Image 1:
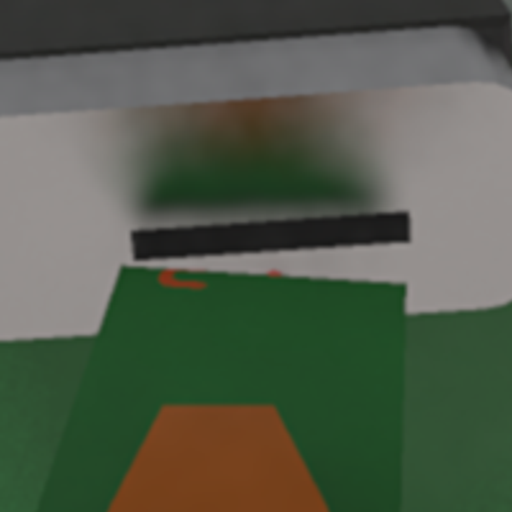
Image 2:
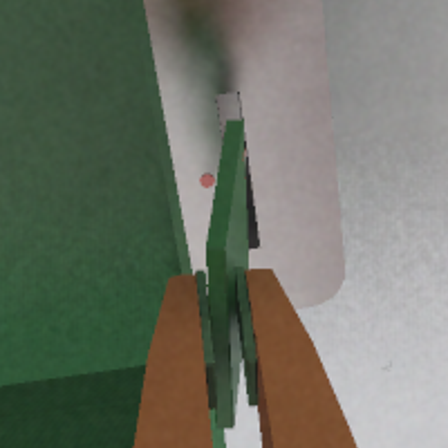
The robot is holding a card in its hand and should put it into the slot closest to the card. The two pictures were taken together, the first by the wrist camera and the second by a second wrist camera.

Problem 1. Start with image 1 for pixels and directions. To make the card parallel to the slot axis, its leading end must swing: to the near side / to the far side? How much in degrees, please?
8.0 deg to the far side

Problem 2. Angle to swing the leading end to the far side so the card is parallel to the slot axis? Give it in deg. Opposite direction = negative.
8.0

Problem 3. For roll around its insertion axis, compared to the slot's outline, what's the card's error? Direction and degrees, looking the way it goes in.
Clockwise 4.9°

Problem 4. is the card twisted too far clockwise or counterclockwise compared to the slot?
clockwise

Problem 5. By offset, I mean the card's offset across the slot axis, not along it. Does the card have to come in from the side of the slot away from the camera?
Yes

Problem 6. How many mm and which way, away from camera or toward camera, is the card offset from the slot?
0.7 mm away from the camera.

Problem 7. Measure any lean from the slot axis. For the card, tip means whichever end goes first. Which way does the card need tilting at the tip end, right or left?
Left
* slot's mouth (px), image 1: (270, 236)
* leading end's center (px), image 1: (262, 283)
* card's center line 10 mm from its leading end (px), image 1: (249, 355)
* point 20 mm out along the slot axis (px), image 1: (273, 343)
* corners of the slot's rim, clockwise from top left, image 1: (129, 230), (409, 210), (411, 242), (133, 261)
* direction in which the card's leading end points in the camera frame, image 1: [0.13, -0.40, 0.91]
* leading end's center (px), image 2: (238, 204)
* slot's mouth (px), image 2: (239, 174)
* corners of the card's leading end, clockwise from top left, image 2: (226, 118), (243, 118), (249, 283), (234, 283)
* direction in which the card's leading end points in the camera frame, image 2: [0.11, -0.57, 0.81]
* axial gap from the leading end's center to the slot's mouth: 8.1 mm
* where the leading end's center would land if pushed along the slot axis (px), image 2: (233, 170)
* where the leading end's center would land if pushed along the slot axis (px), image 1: (262, 243)

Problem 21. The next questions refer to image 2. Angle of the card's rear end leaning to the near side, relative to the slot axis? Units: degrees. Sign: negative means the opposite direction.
6.8

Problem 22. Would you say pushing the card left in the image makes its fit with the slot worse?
Yes
